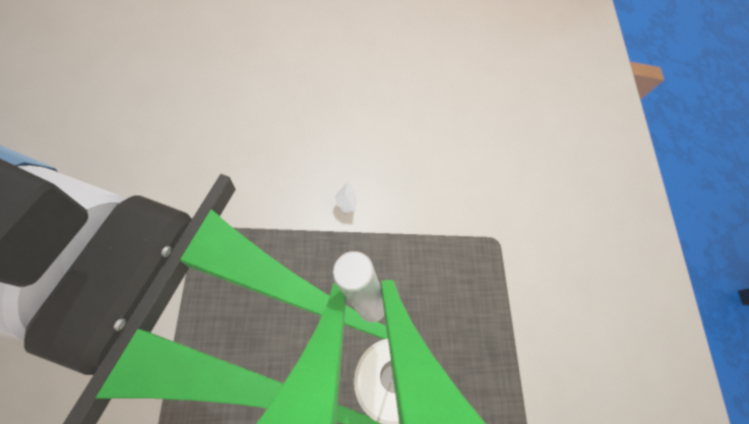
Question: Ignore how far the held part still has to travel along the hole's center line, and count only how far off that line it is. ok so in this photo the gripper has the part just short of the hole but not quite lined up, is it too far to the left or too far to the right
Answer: too far to the left

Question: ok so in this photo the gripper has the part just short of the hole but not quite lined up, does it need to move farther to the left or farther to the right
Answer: farther to the right

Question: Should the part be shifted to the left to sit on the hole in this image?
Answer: No

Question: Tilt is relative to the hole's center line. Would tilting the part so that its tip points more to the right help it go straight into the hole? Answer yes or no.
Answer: no

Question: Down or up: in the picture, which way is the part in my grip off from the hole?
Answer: up

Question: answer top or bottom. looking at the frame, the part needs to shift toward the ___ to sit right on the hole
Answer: bottom

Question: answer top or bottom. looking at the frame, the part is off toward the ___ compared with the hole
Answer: top
